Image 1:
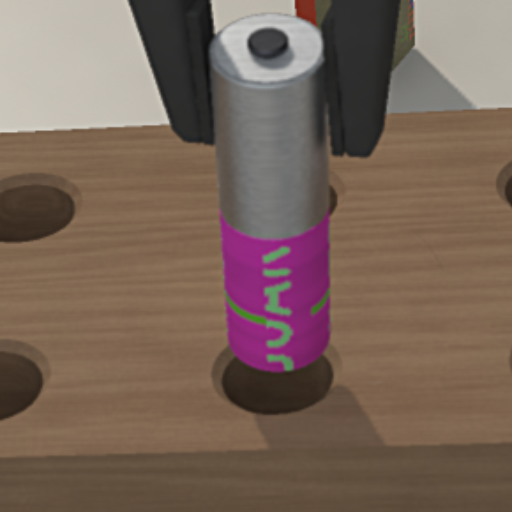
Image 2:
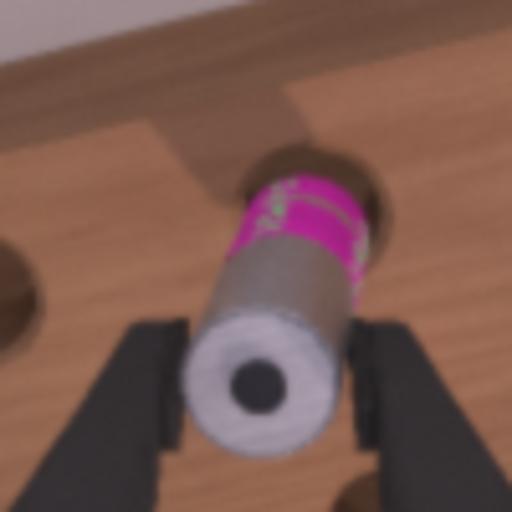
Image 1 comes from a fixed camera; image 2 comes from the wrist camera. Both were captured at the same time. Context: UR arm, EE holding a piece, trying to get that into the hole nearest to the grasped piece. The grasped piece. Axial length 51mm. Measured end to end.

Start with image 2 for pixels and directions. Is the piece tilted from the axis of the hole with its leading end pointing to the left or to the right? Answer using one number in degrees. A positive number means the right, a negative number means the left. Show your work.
Leading end at [304, 238]
50 mm back along its center line: [259, 385]
If it were straight, that would be at [304, 435]
The difference has a component of 44.1 px to the left
At about 11.38 px/mm, that's 44.1 / 11.38 = 3.9 mm
Its back end leans asin(3.9 / 50) = 4° that way, so its leading end points to the right
Final answer: 4
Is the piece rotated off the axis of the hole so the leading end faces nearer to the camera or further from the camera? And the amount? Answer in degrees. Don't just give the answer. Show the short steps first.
Leading end at [304, 238]
50 mm back along its center line: [259, 385]
If it were straight, that would be at [304, 435]
The difference has a component of 49.0 px nearer to the camera
At about 10.29 px/mm, that's 49.0 / 10.29 = 4.8 mm
Its back end leans asin(4.8 / 50) = 6° that way, so its leading end points further from the camera
Final answer: 6 degrees further
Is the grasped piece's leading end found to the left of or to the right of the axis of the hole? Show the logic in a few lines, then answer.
Leading end at [304, 238], hole at [312, 219]
Gap along the axis ≈ 6.6 mm
Pushed straight in, it lands at [304, 218]
Its miss has a component of 7.5 px to the left
Scale that way ≈ 8.75 px/mm
Offset = 7.5 / 8.75 = 0.9 mm
Final answer: Left
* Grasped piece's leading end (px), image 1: [278, 335]
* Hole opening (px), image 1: [276, 370]
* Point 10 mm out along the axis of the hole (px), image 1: [271, 315]
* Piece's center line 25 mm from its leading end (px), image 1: [273, 201]
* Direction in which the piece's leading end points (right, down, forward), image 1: [0.06, 0.67, 0.74]
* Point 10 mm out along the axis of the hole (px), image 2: [312, 249]
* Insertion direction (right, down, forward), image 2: [0.05, -0.40, 0.91]
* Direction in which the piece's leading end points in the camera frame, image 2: [0.13, -0.31, 0.94]
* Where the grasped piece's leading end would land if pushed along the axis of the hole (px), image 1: [282, 371]
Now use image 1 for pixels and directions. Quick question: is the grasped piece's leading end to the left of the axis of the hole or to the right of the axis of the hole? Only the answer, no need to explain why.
Right
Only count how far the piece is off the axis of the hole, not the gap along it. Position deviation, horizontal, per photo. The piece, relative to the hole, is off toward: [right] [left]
Right
